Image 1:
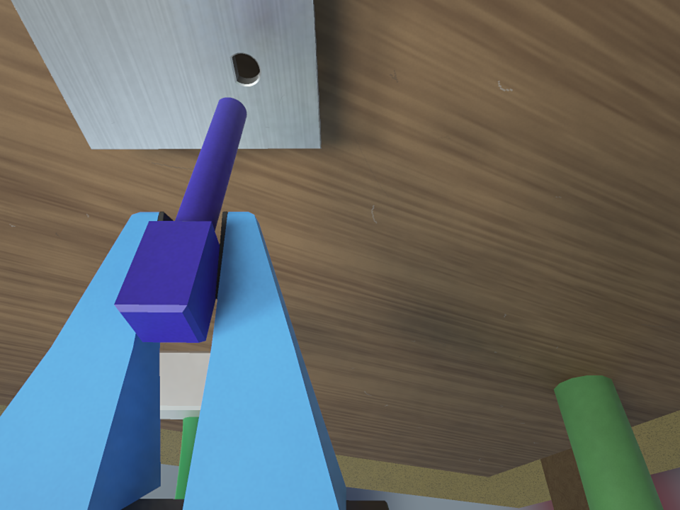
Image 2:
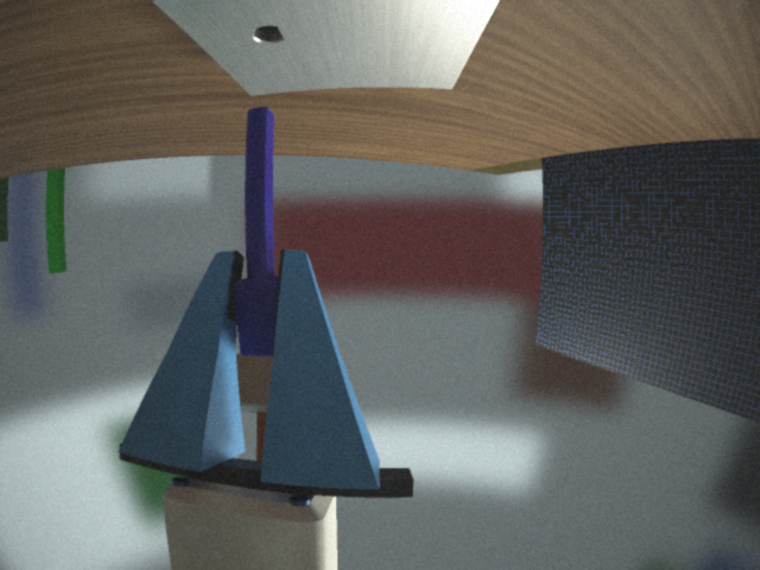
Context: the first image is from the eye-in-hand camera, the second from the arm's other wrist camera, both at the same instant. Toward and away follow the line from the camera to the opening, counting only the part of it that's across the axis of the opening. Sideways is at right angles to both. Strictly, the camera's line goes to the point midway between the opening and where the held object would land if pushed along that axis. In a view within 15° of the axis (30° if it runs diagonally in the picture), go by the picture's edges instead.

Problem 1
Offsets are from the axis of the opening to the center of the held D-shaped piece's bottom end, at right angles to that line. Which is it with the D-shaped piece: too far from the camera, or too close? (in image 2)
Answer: Too far from the camera, 1.1 mm.
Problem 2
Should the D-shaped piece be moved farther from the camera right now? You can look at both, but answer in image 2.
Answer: No
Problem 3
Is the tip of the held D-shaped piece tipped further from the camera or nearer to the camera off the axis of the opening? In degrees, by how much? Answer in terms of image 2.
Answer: further, 1.2°
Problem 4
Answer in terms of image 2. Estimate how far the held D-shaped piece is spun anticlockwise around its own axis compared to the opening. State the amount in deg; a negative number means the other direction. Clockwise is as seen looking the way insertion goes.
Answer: 0.0
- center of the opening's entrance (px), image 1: (243, 70)
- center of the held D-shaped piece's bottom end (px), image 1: (231, 111)
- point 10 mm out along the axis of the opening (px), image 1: (239, 83)
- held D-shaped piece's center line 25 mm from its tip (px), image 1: (214, 162)
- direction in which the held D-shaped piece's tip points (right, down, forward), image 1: [0.02, -0.77, 0.64]
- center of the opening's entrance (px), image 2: (269, 34)
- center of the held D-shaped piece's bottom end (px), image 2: (262, 112)
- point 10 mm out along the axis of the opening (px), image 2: (267, 59)
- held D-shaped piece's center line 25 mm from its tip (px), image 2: (260, 187)
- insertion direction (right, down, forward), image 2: [-0.01, -0.99, -0.15]
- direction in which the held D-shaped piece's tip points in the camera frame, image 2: [-0.01, -0.99, -0.13]
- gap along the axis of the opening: 29.3 mm
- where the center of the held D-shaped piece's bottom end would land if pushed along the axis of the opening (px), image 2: (268, 36)
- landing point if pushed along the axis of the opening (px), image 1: (245, 67)
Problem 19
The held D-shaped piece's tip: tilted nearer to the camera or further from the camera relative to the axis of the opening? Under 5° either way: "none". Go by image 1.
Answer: none
